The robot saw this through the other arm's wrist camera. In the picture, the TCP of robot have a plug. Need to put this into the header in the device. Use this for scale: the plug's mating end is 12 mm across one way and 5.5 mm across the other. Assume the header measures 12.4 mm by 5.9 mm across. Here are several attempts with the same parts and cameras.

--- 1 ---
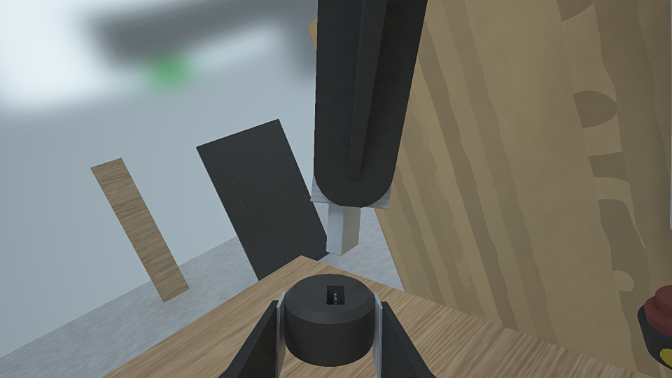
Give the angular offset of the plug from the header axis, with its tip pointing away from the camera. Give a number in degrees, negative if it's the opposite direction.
0.9

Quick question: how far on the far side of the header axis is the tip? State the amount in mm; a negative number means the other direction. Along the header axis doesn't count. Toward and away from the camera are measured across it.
-1

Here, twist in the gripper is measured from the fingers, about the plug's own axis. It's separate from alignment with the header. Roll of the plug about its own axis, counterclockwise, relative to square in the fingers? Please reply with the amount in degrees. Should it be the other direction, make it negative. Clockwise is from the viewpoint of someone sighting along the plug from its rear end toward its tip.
-30.6
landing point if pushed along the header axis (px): (341, 296)

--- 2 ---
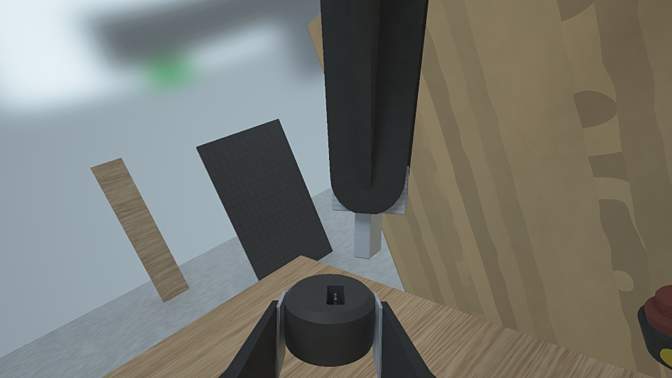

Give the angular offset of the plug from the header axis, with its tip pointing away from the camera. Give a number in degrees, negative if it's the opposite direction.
-4.7

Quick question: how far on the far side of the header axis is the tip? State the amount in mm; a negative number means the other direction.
4

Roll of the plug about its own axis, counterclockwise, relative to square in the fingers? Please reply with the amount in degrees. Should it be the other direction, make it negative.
-9.8
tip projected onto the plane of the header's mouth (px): (366, 289)

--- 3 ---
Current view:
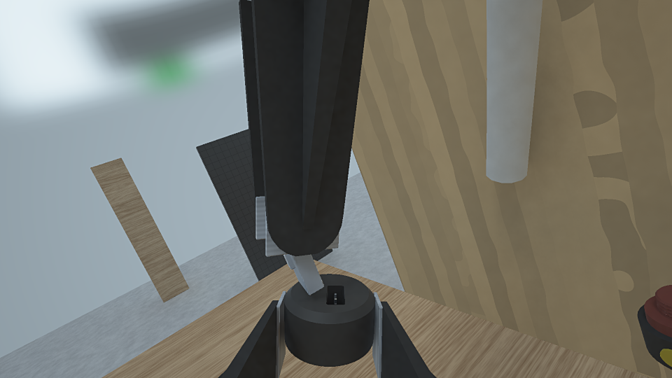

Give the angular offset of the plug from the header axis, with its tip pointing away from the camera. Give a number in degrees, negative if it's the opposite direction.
6.1

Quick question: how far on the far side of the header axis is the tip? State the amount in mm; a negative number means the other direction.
1

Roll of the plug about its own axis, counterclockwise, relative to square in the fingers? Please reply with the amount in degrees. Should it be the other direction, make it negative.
0.6
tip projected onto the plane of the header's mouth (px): (311, 293)

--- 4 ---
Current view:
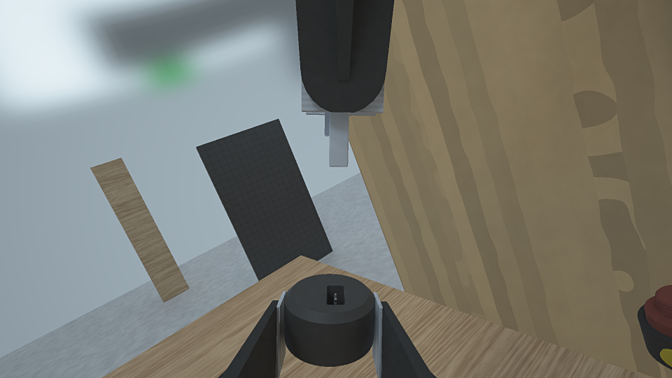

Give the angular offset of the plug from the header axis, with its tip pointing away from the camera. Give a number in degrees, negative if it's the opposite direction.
0.0

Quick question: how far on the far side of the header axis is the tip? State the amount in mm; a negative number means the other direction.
0

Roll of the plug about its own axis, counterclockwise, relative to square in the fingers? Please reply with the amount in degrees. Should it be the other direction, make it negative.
0.0
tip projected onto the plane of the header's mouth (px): (335, 294)

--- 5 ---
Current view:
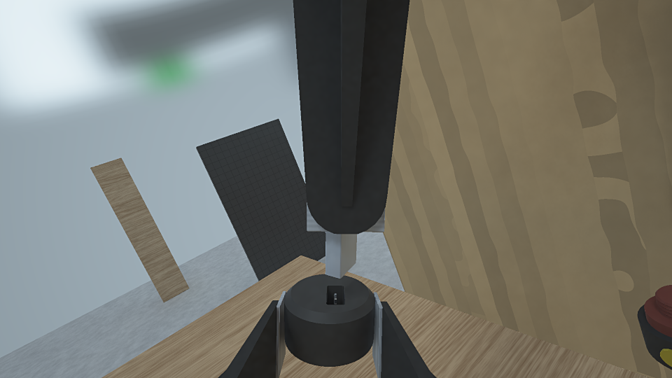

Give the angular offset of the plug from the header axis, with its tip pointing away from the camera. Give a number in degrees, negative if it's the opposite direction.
4.9

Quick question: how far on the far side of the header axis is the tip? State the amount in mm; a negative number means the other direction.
0

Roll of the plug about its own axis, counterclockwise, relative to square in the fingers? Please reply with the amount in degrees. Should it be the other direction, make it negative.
-28.3
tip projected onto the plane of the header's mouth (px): (340, 294)

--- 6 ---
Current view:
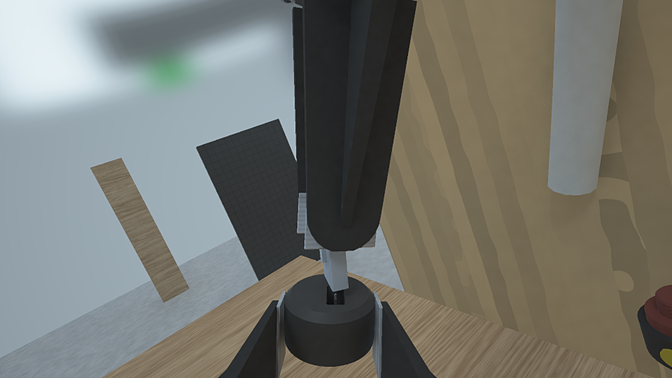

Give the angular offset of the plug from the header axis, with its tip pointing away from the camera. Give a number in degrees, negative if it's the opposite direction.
2.5

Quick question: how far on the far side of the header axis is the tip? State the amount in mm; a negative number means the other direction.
3

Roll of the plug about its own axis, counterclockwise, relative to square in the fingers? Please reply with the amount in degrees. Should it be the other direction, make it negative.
0.0
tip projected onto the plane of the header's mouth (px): (336, 289)

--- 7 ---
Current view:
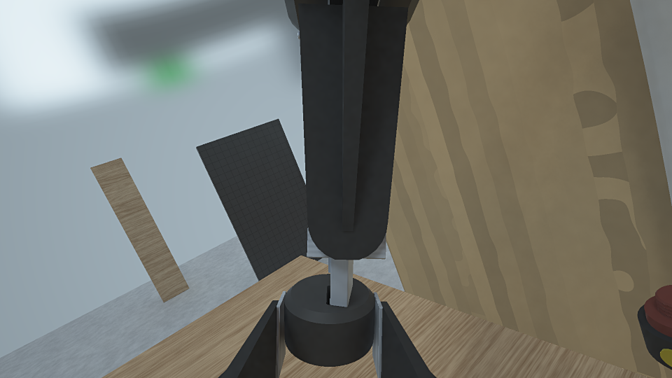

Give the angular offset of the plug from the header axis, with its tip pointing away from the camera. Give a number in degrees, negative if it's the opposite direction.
6.7

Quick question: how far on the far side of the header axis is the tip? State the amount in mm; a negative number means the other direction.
-2

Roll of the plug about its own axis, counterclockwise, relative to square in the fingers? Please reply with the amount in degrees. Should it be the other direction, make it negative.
-11.3
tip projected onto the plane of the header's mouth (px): (341, 297)
